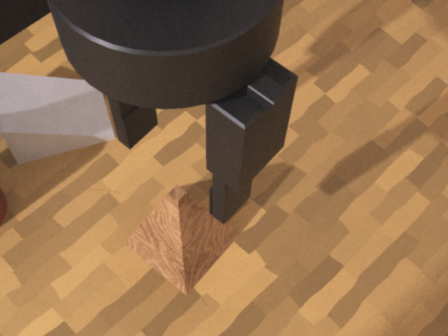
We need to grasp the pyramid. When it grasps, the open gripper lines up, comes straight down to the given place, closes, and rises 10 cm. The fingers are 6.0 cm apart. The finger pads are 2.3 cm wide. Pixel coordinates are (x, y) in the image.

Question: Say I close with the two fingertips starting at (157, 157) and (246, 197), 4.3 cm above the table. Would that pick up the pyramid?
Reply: No.
